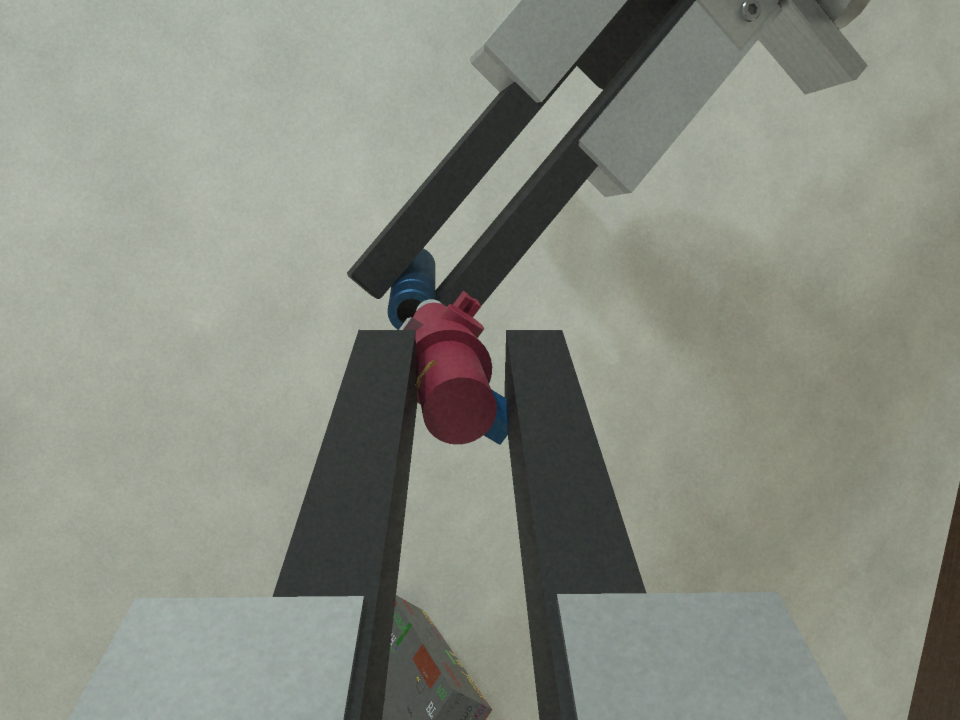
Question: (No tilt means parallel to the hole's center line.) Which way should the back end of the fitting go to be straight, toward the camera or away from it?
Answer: Away from the camera, by 2°.

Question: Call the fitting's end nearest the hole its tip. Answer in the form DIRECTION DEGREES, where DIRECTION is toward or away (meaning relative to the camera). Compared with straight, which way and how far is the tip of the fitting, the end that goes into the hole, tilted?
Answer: away 2

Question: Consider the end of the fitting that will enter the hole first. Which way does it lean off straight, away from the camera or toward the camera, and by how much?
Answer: Away from the camera, 2°

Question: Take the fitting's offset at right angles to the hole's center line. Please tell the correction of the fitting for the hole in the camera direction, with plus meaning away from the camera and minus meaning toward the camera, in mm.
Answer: +8 mm

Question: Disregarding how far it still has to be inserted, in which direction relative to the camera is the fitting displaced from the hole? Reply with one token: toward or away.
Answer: toward

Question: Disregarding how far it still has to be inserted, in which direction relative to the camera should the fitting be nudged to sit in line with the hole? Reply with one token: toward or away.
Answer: away

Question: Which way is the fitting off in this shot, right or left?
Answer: It's off to the right.

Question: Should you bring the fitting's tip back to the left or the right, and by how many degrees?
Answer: The right, 6°

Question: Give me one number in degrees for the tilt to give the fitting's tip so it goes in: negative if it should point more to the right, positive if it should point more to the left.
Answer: -6°

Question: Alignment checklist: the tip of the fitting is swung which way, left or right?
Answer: left
